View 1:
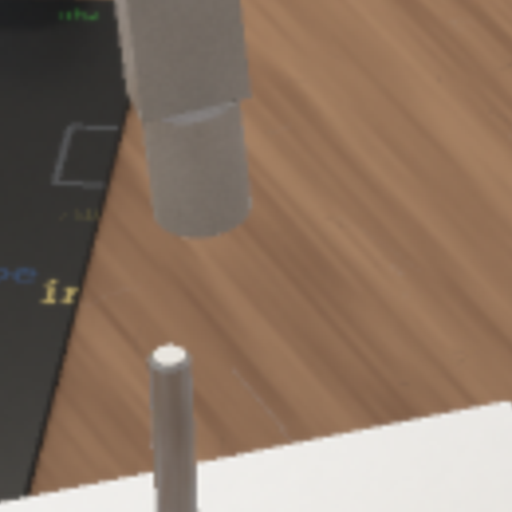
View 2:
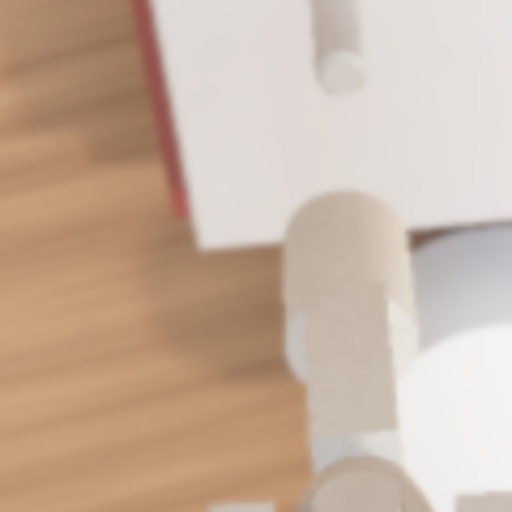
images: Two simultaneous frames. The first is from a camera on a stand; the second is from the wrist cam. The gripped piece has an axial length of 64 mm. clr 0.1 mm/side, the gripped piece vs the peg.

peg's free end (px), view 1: x=169, y=354
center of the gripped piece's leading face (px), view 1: x=202, y=210
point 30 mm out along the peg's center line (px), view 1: x=159, y=154
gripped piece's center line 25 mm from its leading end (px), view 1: x=182, y=40
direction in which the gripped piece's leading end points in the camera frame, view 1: [0.07, 0.79, 0.61]
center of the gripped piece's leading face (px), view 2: x=345, y=241
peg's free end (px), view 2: x=341, y=77
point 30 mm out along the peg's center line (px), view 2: x=355, y=254
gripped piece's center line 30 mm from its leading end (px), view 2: x=358, y=434
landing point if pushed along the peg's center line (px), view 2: x=335, y=118
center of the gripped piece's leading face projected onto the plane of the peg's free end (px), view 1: x=209, y=352

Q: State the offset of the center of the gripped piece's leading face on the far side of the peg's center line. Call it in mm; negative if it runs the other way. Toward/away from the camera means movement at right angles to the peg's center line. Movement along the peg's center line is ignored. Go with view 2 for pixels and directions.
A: +5

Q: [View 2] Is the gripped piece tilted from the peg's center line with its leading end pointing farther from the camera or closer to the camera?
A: farther

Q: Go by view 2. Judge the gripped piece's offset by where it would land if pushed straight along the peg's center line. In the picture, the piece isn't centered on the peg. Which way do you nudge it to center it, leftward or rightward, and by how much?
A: Rightward, 1 mm

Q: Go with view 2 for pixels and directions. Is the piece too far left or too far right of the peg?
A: left

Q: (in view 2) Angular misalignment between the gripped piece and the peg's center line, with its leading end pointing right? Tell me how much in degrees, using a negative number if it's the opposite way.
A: 0
